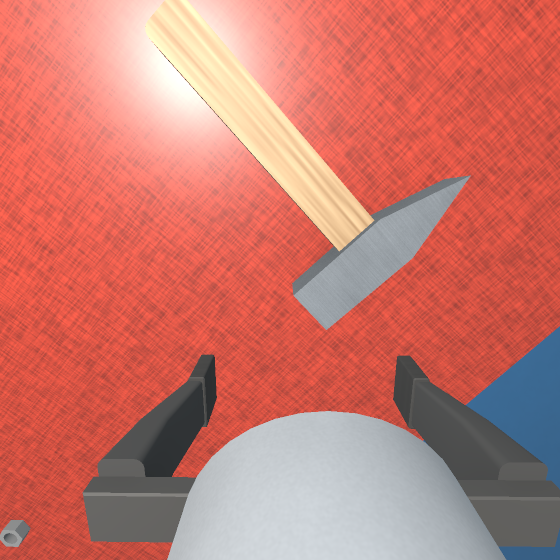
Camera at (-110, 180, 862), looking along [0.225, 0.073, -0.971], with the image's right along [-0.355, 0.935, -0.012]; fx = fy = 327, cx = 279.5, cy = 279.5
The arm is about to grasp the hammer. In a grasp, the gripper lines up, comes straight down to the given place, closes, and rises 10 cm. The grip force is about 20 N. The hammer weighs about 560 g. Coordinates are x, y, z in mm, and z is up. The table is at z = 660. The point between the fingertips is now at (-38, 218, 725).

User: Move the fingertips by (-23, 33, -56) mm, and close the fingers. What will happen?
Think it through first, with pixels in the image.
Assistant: Open fingertips: (295, 317) and (429, 317)
Their height above the table: 9 mm
Way in: clear.
The fingers overlap it by 19 mm from their tips.
They meet a corner or a slope.
That's too steep for friction to hold.
Answer: It slips out as the fingers close.

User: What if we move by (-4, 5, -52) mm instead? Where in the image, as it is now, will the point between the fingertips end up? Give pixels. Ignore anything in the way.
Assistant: (310, 330)

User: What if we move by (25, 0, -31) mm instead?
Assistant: (285, 385)

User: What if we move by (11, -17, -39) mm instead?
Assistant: (266, 348)
